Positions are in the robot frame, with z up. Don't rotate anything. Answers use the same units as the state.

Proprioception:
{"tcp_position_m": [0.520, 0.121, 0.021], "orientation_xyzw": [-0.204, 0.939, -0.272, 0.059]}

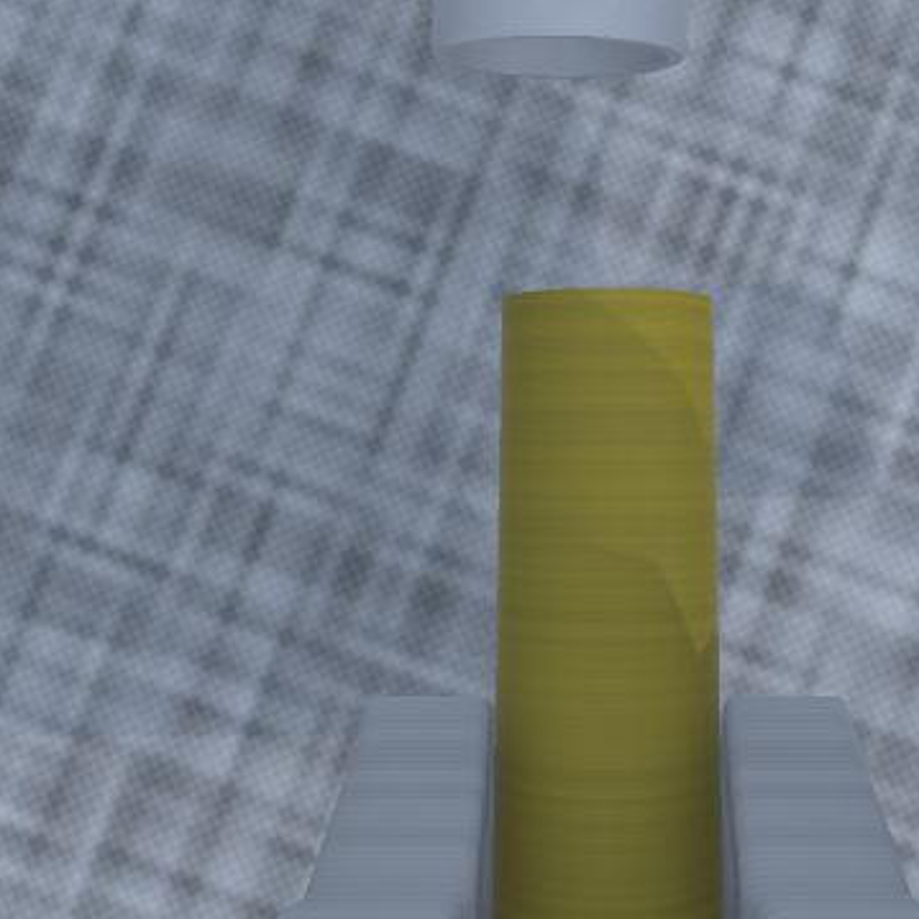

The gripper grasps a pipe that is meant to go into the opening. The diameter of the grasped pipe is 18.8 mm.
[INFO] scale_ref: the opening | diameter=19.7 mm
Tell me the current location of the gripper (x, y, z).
[0.520, 0.121, 0.021]
